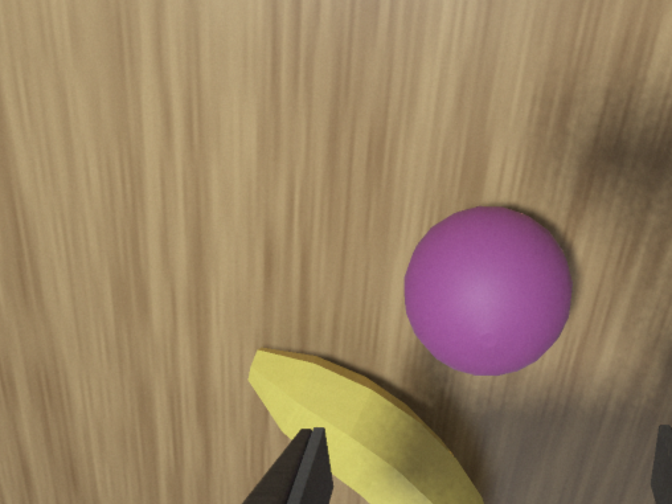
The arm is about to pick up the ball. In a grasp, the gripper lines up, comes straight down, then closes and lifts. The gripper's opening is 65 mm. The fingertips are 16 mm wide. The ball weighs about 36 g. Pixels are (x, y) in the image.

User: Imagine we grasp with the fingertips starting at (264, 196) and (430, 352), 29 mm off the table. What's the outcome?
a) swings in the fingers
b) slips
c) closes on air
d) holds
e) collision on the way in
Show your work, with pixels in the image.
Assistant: Way in: a finger hits the ball at (448, 363).
Answer: e
